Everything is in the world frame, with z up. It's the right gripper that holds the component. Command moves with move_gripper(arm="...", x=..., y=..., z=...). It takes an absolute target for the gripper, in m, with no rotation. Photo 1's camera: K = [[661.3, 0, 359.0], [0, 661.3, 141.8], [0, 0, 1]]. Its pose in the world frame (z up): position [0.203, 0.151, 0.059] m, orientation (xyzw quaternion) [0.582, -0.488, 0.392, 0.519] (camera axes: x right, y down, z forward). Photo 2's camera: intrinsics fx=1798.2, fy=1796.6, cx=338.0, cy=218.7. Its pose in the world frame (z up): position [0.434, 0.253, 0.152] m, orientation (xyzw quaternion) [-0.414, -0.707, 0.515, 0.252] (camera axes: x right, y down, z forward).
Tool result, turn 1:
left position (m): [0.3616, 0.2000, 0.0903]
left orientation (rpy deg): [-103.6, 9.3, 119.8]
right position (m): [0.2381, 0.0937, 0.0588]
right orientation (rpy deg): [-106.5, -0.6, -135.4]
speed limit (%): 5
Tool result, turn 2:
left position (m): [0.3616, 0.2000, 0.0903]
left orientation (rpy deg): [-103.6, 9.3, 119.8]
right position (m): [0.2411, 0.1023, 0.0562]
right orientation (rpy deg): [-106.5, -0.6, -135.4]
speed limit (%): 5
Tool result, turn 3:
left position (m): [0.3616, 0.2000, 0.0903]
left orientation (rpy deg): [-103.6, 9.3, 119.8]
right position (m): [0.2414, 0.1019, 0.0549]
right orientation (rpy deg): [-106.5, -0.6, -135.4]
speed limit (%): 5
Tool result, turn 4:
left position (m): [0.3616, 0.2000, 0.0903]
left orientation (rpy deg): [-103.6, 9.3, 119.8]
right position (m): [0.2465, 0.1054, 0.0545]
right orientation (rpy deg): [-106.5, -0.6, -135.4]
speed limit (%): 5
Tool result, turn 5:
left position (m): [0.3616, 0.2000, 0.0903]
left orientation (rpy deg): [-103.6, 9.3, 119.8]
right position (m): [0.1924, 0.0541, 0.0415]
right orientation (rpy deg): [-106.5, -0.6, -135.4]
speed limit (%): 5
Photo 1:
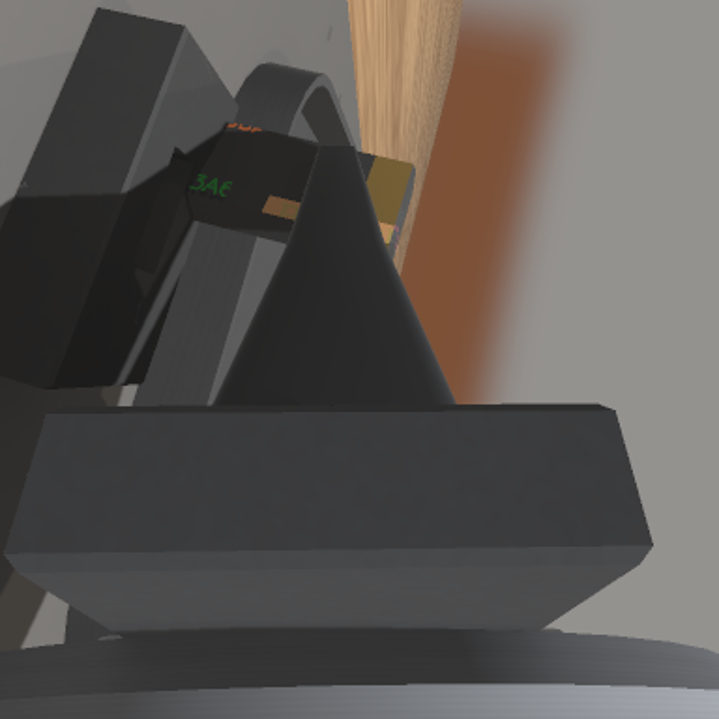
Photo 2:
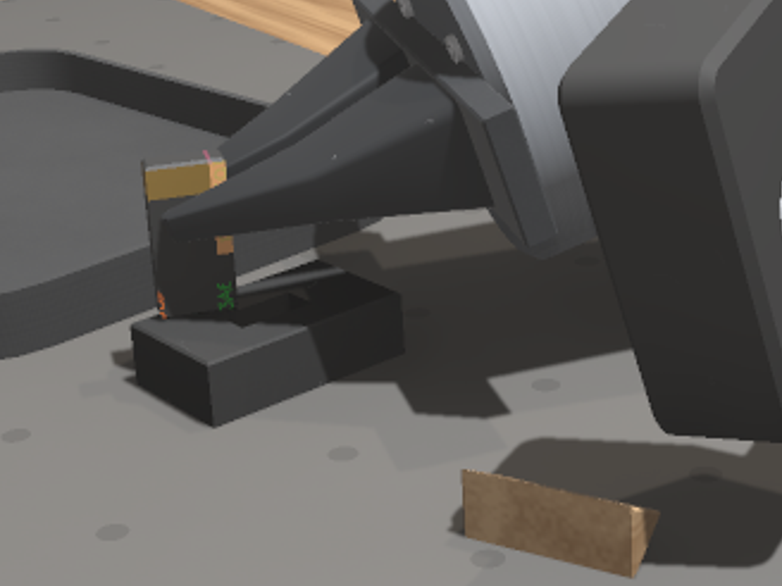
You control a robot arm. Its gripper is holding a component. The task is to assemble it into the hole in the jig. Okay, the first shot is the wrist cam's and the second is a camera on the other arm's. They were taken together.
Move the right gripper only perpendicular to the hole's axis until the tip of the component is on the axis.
move_gripper(arm="right", x=0.1873, y=0.0661, z=0.0415)
